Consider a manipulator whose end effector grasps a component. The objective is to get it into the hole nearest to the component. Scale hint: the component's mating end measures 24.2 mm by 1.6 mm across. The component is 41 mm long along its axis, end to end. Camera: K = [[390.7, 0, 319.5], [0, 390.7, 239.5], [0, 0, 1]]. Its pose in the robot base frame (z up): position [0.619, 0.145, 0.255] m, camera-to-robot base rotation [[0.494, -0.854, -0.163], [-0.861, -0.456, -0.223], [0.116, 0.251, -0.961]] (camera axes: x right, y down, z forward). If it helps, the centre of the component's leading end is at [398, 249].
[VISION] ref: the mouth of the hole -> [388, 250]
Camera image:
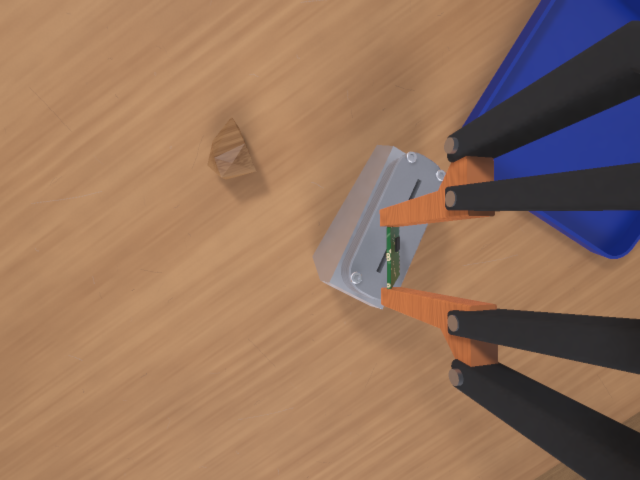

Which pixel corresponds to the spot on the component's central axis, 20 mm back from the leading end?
[394, 253]

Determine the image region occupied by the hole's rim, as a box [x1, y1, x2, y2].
[376, 227, 399, 273]

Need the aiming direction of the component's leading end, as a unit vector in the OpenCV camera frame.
[0.28, -0.06, 0.96]

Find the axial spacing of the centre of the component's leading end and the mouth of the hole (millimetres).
10.8

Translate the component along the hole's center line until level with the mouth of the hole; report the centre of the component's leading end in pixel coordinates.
[388, 250]

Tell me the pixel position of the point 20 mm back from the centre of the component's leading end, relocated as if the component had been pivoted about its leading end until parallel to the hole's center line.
[419, 249]

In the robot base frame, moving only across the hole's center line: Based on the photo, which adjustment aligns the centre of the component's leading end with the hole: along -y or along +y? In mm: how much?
0.1 mm +y

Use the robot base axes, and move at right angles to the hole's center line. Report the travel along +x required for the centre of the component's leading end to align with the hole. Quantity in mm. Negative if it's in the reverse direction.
0.0

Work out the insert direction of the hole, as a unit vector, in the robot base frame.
[-0.33, 0.00, -0.94]

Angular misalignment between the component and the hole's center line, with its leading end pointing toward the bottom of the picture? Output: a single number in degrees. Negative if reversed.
-4

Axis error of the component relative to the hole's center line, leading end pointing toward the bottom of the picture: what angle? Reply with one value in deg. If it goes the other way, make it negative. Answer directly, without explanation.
-4

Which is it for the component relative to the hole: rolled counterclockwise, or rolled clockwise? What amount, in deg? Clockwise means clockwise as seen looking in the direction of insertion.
28° counterclockwise

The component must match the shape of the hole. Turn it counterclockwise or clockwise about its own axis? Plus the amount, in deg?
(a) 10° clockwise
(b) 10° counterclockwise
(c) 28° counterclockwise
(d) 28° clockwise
d

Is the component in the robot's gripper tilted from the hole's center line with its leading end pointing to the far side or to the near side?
Far side

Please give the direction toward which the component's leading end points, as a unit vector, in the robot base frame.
[0.03, -0.43, -0.90]
